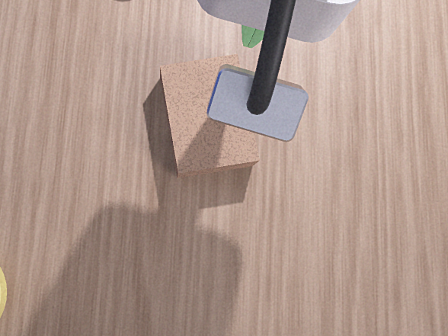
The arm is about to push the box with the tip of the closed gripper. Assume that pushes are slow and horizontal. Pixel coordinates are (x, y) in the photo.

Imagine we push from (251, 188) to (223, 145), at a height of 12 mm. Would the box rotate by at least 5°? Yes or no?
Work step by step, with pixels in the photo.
In the photo, it goes mostly up.
The center of mass is at (206, 116).
The push's line passes through the center of mass.
Pushing up, through the center of mass, slides it with almost no turn.
Answer: No
